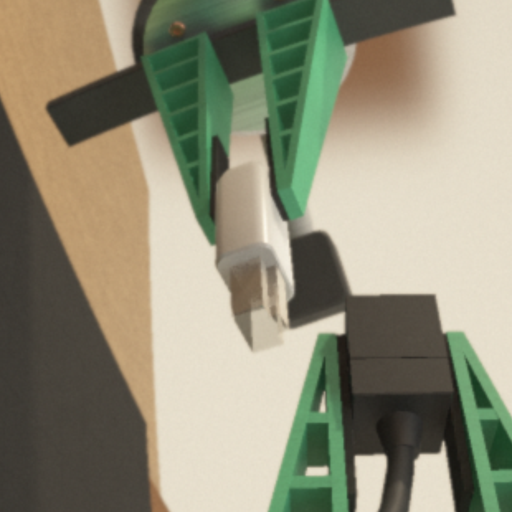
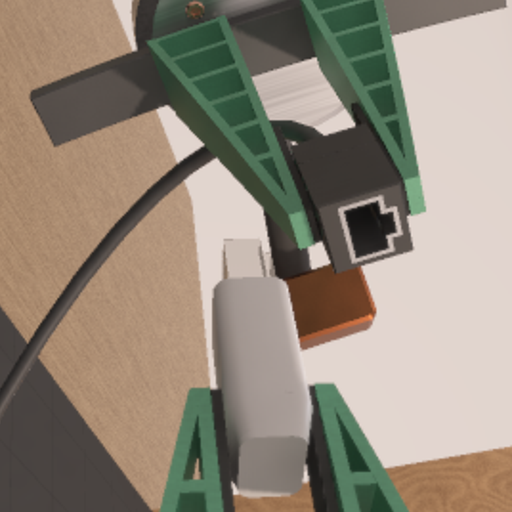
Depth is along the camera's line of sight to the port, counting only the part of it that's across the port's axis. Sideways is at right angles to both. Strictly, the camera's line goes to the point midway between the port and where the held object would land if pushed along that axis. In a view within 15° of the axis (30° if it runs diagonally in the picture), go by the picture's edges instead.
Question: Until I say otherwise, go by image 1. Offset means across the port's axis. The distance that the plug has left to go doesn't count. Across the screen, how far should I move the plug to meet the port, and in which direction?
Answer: 24.8 mm to the right

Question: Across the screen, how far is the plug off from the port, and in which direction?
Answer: 24.8 mm to the left

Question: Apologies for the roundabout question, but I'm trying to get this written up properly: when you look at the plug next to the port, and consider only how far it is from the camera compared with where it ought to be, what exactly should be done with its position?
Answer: Move it closer to the camera

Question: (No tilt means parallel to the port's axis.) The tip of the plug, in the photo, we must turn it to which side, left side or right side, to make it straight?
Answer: left

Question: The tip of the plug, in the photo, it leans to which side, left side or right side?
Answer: right
